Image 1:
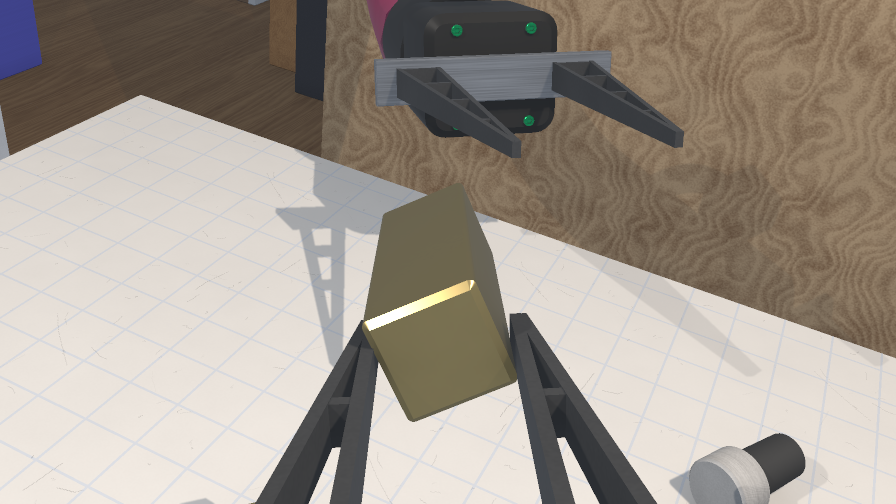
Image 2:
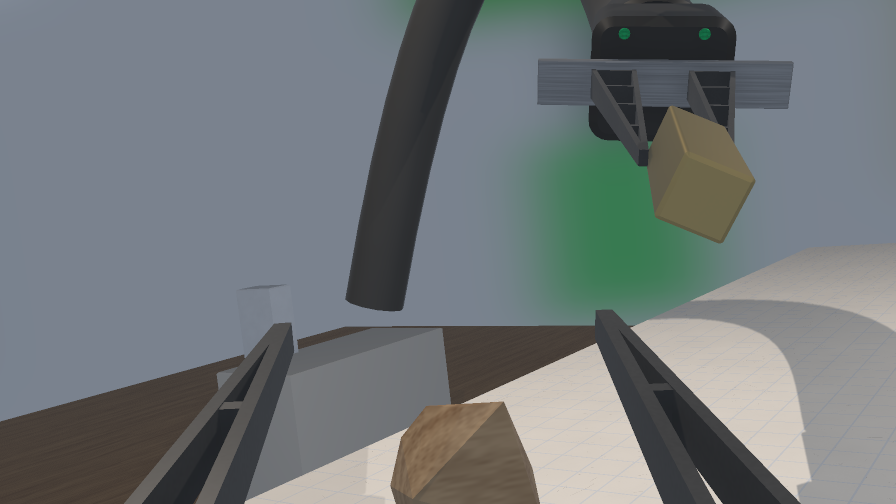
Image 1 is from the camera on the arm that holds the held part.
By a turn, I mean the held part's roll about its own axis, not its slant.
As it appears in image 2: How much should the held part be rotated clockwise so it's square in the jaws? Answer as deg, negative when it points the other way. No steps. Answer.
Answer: -21
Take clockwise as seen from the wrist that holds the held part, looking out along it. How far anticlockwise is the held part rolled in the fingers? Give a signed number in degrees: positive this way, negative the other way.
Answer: 21
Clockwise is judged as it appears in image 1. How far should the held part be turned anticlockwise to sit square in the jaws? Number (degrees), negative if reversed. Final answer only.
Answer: -21
